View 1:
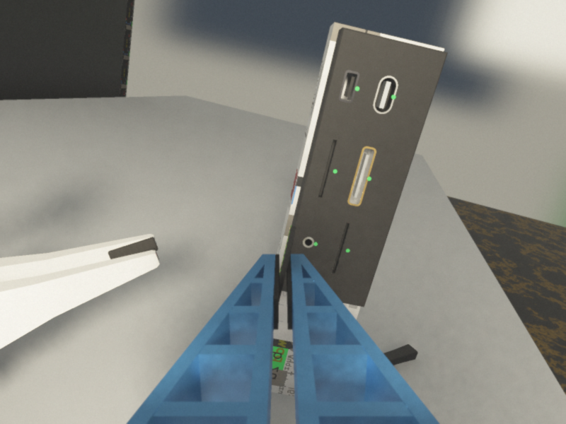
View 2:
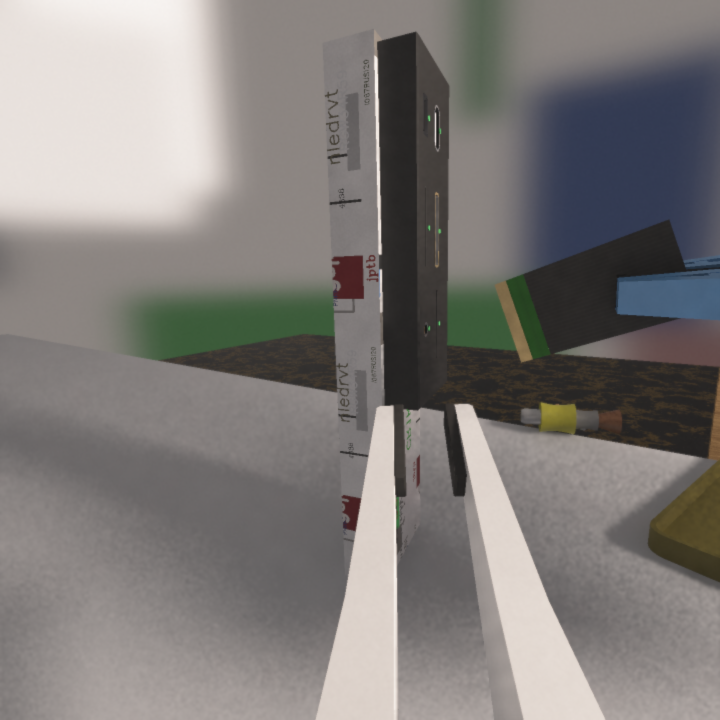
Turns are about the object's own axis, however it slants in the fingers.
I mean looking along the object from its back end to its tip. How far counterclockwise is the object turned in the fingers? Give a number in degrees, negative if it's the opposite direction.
-13
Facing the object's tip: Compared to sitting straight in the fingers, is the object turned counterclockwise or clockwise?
Counterclockwise
